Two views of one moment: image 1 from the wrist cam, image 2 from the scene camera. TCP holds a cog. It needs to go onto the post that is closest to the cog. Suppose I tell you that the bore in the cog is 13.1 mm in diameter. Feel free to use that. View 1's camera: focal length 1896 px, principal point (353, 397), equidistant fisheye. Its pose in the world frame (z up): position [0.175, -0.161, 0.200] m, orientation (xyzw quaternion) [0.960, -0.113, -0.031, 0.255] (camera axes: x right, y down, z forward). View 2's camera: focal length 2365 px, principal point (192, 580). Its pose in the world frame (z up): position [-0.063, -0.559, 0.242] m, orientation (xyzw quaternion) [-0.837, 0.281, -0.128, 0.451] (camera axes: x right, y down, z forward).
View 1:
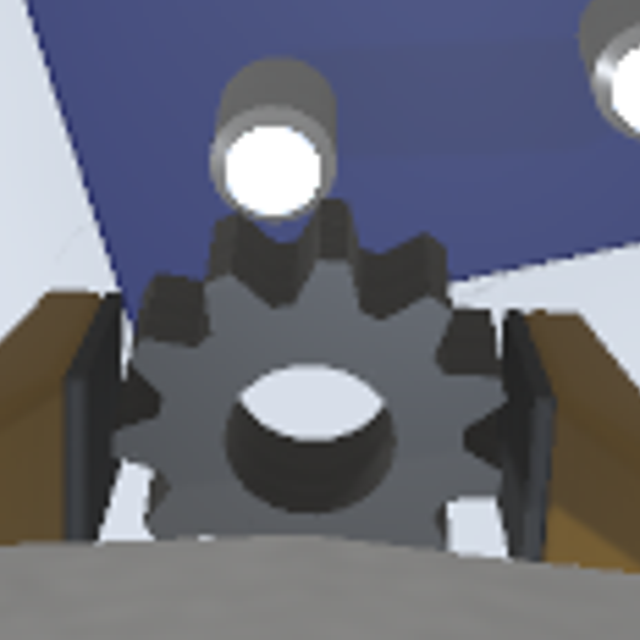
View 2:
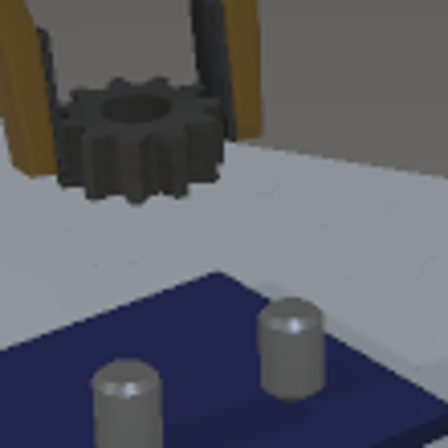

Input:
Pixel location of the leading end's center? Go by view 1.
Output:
(313, 370)
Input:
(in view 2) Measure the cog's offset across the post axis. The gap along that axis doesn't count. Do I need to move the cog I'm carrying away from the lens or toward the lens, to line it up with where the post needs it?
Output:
I need to move it toward the lens.
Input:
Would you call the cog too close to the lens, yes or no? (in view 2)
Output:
No
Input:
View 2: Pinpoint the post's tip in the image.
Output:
(125, 371)
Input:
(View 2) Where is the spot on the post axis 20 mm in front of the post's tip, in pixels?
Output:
(119, 276)
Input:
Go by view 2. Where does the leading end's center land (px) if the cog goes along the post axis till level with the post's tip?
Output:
(150, 367)
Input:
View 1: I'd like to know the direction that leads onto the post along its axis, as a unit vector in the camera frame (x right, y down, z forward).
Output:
[0.00, -0.50, 0.87]
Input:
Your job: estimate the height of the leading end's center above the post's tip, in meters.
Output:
0.0404 m
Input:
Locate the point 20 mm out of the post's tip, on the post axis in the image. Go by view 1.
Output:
(263, 257)
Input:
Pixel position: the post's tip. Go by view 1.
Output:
(272, 171)
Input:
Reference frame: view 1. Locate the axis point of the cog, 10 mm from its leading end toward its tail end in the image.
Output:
(310, 432)
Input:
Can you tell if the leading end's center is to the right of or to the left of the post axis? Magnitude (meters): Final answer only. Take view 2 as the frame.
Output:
Right, 0.0047 m
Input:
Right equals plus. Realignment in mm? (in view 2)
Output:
-4.7 mm
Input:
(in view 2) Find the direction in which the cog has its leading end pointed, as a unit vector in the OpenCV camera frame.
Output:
[0.04, 0.83, 0.55]
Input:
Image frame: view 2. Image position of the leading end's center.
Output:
(139, 169)
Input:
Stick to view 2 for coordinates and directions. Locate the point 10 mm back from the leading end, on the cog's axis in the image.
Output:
(136, 116)
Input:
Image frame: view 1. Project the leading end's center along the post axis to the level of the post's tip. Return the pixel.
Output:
(321, 175)
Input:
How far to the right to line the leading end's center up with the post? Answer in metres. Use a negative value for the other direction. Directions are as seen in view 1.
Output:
-0.0049
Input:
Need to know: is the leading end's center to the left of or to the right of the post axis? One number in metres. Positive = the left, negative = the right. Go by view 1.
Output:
-0.0049
